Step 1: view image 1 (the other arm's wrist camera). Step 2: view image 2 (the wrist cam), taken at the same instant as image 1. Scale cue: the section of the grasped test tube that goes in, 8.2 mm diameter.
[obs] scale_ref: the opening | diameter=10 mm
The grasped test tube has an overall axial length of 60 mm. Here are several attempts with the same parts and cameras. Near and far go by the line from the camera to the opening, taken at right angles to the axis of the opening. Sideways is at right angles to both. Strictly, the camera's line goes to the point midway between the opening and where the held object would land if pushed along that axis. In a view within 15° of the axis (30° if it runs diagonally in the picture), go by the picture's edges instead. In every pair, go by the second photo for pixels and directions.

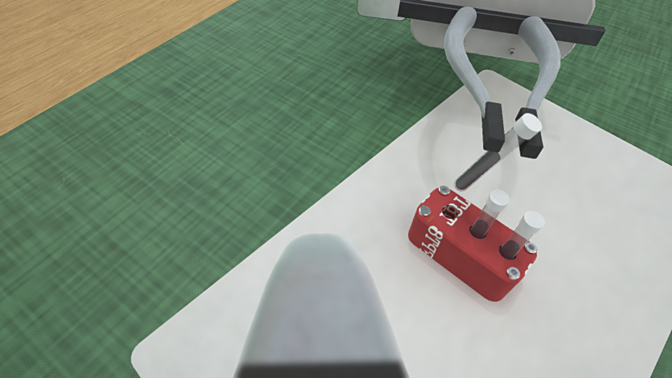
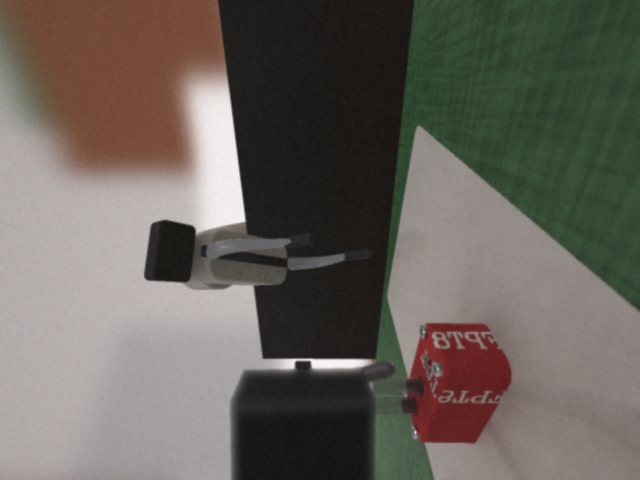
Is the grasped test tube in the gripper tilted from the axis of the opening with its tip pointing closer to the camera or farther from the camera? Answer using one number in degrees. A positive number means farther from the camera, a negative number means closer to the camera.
-10

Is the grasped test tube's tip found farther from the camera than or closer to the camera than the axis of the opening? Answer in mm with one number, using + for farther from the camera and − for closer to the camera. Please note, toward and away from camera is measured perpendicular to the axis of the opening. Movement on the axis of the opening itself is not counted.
-5.0

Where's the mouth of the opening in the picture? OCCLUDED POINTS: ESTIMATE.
(427, 364)

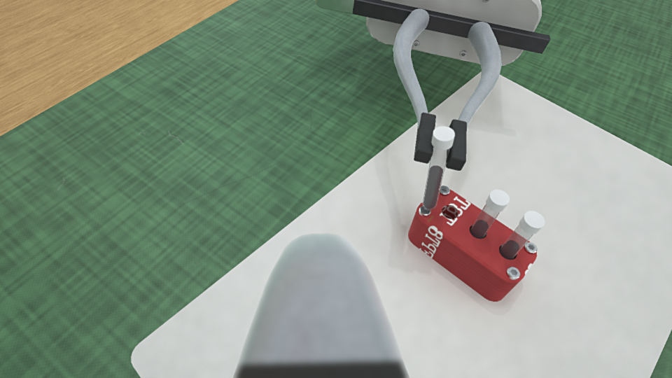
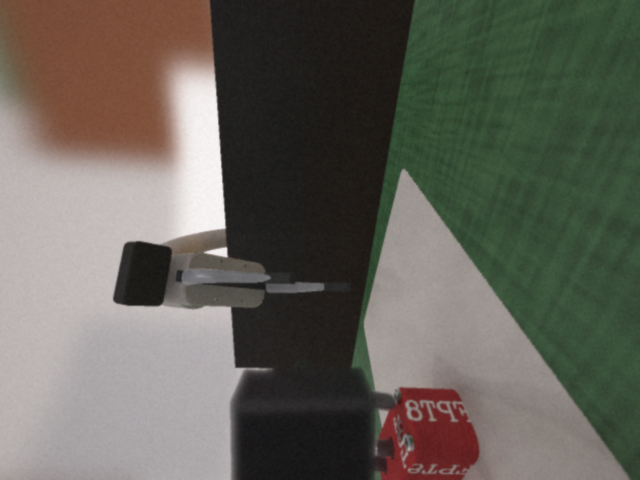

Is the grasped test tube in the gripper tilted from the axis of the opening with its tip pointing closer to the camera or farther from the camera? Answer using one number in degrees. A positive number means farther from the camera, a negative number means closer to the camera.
3

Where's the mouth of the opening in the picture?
(399, 430)

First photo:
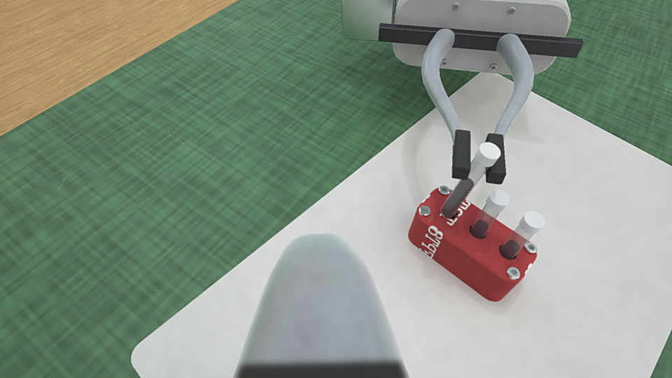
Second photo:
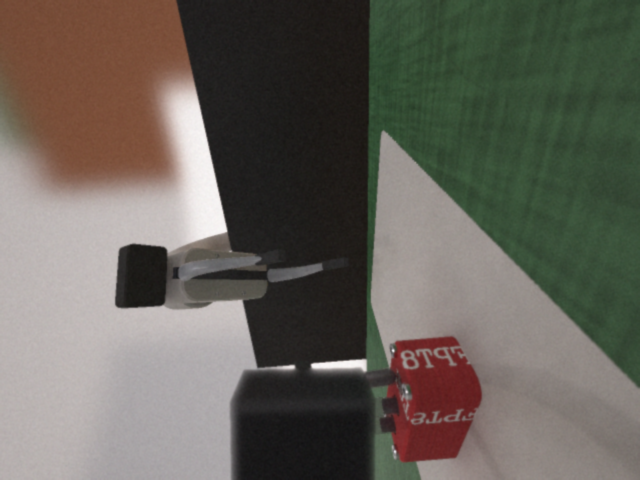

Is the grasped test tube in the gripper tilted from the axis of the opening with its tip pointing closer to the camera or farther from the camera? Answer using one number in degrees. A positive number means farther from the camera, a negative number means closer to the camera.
-4

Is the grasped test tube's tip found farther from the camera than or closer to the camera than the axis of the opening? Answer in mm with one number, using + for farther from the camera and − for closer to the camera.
0.9

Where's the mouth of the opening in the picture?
(399, 383)

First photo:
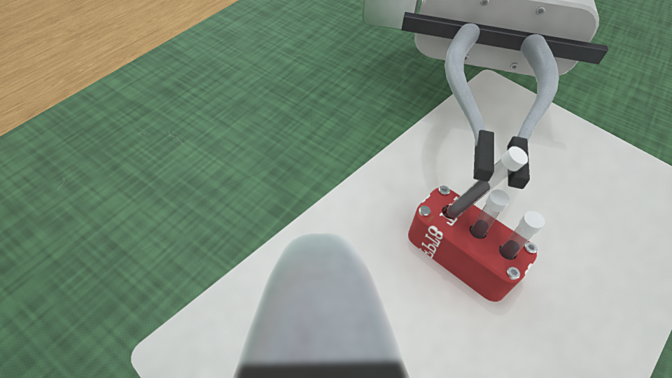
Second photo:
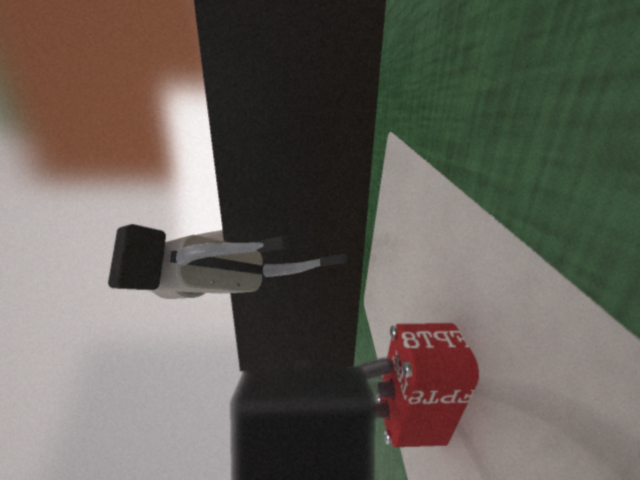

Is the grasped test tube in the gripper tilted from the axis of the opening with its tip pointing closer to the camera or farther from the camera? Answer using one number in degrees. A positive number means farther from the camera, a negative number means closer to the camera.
-7

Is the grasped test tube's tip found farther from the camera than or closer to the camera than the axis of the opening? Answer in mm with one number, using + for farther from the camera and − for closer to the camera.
2.3

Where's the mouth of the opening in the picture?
(398, 365)

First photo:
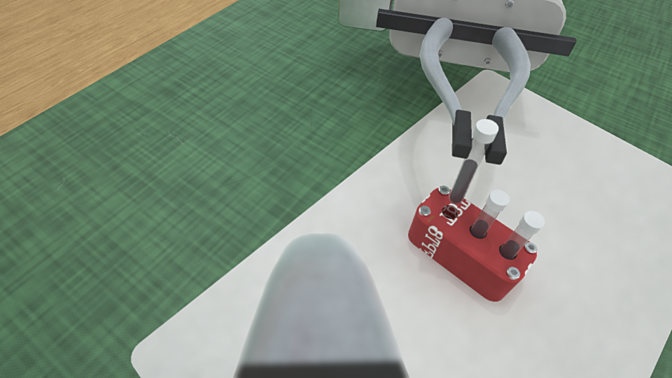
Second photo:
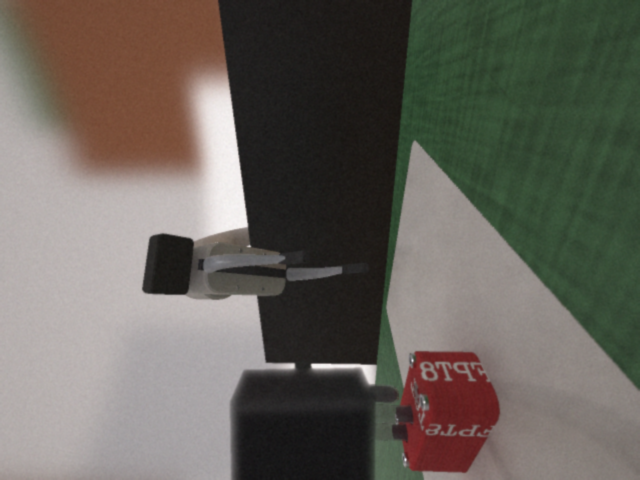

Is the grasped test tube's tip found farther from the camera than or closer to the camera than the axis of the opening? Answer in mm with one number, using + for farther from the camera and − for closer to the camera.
-1.2

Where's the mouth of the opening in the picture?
(416, 393)

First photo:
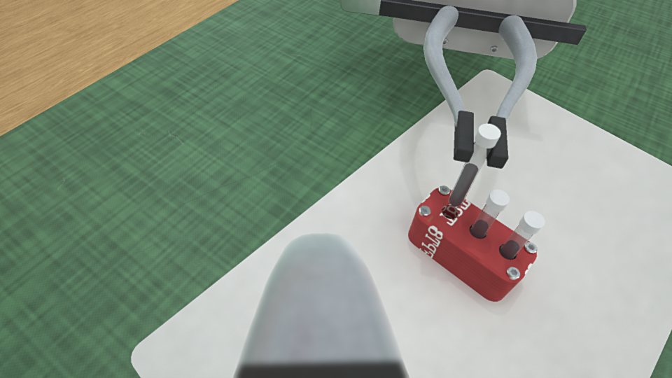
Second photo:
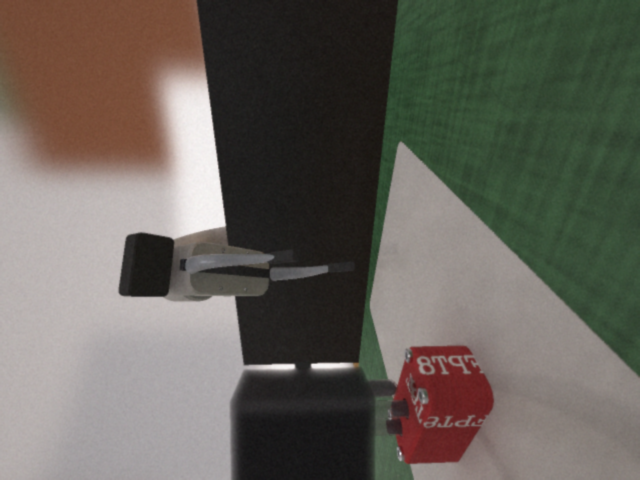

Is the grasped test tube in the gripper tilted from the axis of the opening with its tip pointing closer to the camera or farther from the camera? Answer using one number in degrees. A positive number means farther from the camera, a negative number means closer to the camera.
0

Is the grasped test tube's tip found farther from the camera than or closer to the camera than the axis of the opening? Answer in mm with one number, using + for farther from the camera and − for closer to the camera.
0.1

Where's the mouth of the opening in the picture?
(412, 388)
